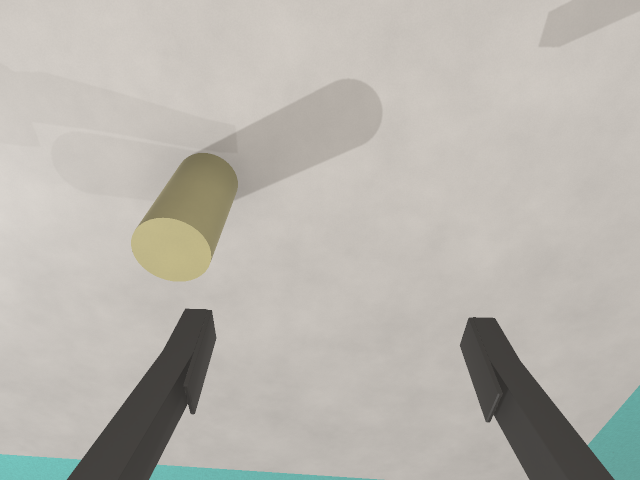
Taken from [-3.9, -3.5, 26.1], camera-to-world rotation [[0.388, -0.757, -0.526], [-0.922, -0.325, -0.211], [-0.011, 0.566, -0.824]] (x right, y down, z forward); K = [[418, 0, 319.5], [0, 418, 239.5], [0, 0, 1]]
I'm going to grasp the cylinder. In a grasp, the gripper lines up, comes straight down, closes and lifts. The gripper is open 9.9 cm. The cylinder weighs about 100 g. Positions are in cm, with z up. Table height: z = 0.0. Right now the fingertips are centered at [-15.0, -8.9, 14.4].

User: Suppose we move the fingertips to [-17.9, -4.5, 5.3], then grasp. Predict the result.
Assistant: A finger hits the cylinder on the way in.

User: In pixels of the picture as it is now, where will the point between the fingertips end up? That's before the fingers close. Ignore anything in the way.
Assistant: [247, 225]

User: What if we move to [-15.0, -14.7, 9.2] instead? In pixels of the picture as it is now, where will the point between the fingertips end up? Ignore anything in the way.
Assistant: [437, 286]

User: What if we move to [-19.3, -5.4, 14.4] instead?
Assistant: [225, 369]
